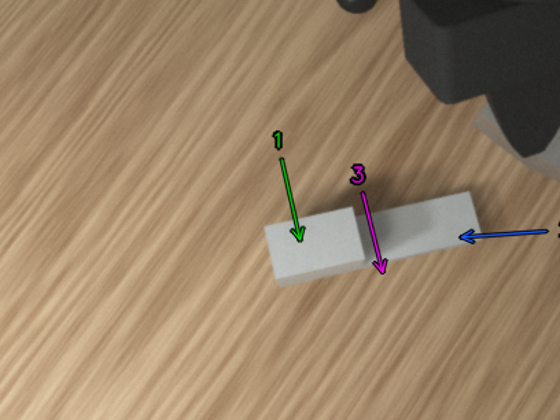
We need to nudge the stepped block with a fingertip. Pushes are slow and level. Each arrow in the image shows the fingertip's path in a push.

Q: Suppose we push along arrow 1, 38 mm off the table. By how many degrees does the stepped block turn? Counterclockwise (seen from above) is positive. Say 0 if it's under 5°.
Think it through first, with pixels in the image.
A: The push goes from [281, 159] to [300, 239].
In the image, it goes mostly down.
The center of mass is at [345, 243]. Projected to the push's height, it's at [346, 238].
The push's line passes left of the center of mass.
Pushing down, left of the center of mass, turns it counterclockwise.
Answer: 9
